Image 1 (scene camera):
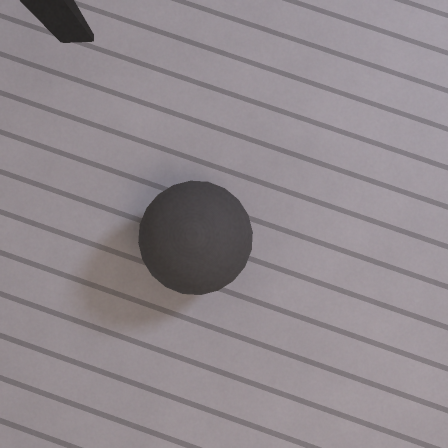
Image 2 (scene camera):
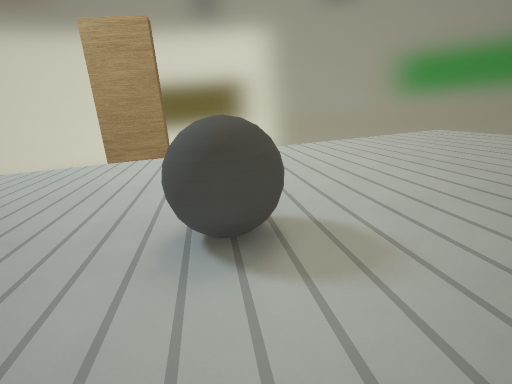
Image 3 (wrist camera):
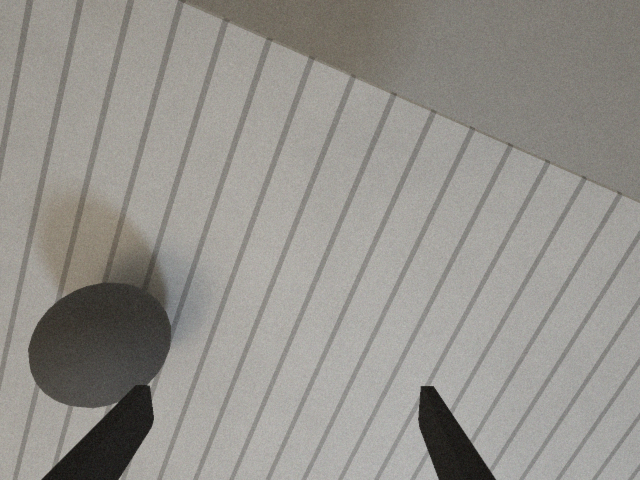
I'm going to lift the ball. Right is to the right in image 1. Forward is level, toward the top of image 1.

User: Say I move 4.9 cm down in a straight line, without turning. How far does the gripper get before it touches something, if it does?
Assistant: All the way
